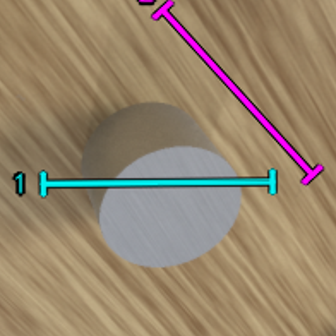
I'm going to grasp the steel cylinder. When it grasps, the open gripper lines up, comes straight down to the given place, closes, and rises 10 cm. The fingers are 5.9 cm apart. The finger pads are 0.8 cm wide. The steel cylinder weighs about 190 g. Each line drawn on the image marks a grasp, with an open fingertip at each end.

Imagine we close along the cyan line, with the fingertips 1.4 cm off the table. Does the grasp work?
Yes.
